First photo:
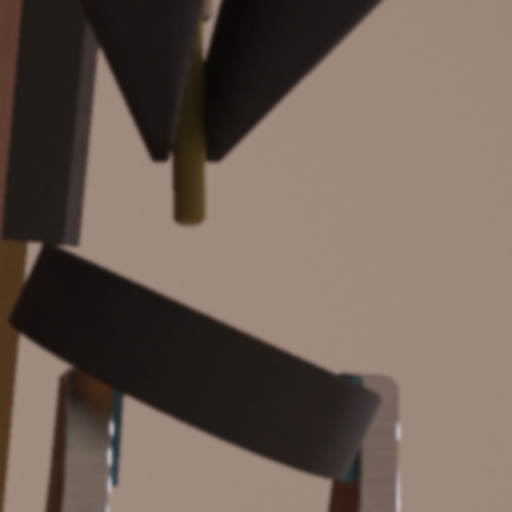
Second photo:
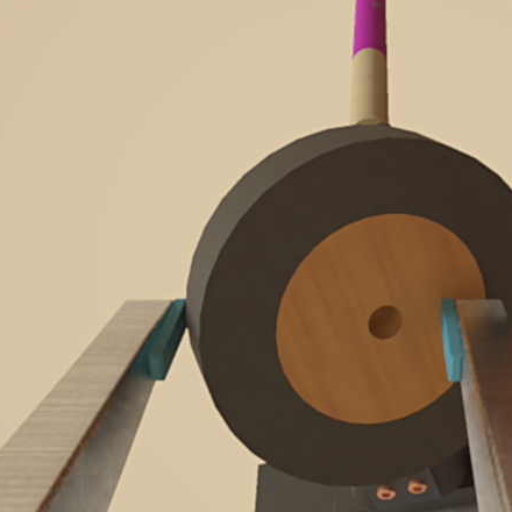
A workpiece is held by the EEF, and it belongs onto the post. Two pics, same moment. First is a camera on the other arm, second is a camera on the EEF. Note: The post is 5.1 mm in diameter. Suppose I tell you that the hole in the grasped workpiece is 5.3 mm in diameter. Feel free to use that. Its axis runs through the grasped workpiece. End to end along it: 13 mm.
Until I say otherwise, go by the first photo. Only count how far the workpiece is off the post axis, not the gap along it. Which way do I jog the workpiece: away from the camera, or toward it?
away

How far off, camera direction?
2.2 mm too close to the camera.

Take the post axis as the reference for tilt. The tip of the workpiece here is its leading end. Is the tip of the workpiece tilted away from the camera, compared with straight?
No

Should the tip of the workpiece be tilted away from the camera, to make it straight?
Yes

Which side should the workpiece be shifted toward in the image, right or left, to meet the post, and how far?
Left, 2.7 mm

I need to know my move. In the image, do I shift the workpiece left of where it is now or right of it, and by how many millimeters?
Left of it, 2.7 mm

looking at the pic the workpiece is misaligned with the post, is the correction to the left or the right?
to the left

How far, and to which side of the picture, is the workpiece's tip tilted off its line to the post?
26° to the right

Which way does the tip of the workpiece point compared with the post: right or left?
Right
